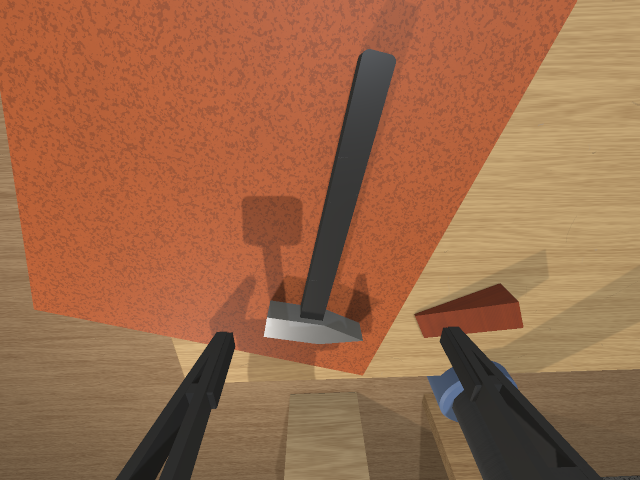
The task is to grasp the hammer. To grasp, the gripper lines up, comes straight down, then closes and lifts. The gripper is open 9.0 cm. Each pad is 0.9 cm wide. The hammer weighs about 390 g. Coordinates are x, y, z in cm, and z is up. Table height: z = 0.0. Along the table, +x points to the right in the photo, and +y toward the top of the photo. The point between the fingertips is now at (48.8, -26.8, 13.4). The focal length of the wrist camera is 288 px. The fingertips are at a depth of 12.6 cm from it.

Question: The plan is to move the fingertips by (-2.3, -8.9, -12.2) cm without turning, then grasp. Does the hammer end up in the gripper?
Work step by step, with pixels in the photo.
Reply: Open fingertips: (253, 310) and (347, 308)
Their height above the table: 1.2 cm
Way in: clear.
The fingers overlap it by 1.2 cm from their tips.
Width at the pads: 5.4 cm
Once gripped, the pads press on it about 10° from head-on.
Weight: about 390 g
Center of mass: (309, 311), 1.8 cm horizontally from the middle of where it's gripped
The pads can hold that.
Answer: Yes.

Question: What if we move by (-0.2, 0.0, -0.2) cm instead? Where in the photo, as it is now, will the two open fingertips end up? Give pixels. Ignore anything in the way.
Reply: (231, 335) and (434, 330)

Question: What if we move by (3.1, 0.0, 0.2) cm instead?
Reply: (306, 341) and (513, 336)
